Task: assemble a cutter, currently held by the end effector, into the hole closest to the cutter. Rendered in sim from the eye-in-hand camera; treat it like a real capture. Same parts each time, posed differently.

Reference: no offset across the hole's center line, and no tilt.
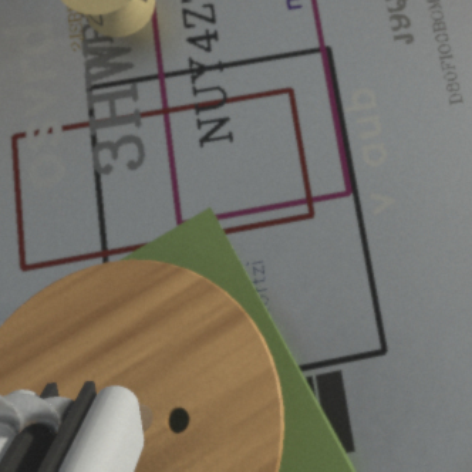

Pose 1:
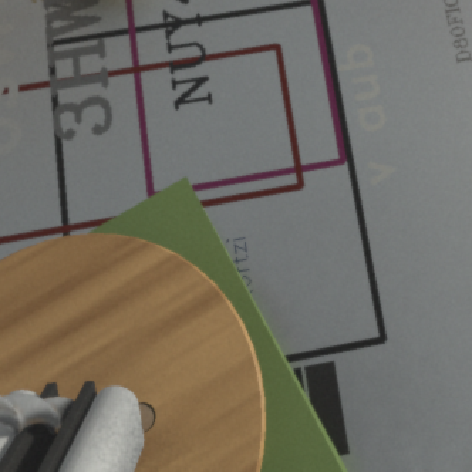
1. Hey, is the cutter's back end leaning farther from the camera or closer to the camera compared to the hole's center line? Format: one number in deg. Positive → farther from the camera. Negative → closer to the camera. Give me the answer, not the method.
0
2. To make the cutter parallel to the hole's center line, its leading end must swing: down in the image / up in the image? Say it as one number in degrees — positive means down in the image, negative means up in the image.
0
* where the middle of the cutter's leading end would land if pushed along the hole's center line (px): [141, 418]

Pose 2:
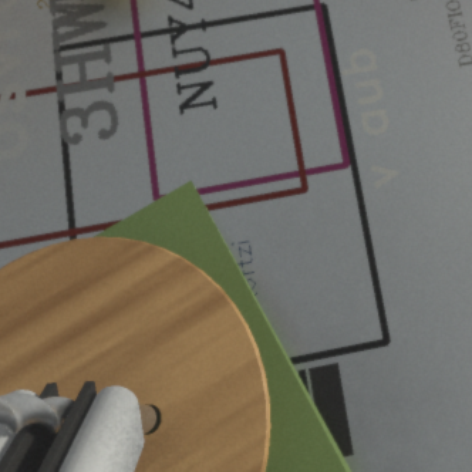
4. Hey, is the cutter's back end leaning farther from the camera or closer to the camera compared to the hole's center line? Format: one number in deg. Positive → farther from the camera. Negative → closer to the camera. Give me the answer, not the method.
1
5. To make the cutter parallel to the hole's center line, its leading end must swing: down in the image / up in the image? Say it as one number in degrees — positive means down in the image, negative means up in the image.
0
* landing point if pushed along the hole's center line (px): [147, 419]

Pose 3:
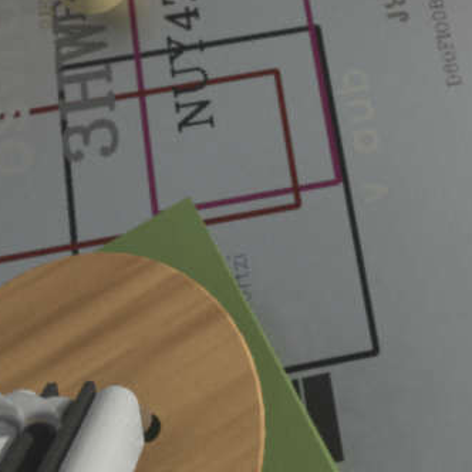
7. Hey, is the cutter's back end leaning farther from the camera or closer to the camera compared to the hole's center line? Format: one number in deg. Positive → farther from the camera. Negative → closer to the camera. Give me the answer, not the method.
0
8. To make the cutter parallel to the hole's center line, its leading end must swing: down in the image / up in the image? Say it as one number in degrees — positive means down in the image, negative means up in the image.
0
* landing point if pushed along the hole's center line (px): [155, 420]

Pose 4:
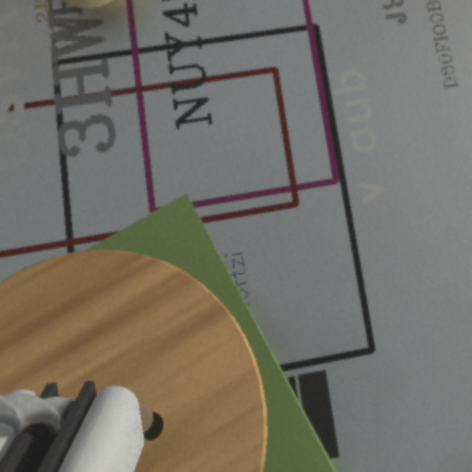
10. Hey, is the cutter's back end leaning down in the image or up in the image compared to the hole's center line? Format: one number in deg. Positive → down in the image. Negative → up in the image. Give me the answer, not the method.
-1
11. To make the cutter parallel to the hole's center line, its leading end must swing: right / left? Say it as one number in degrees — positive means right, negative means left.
-3
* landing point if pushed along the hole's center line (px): [154, 418]

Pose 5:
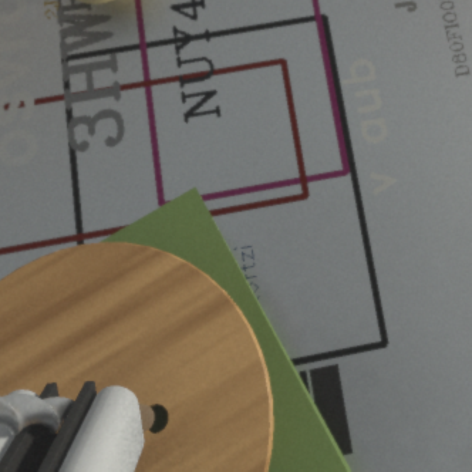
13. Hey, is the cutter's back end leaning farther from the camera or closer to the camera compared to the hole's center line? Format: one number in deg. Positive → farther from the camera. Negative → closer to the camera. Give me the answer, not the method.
0
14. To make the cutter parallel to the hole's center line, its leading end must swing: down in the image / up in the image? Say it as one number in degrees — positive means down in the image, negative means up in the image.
0
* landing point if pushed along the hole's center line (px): [154, 419]
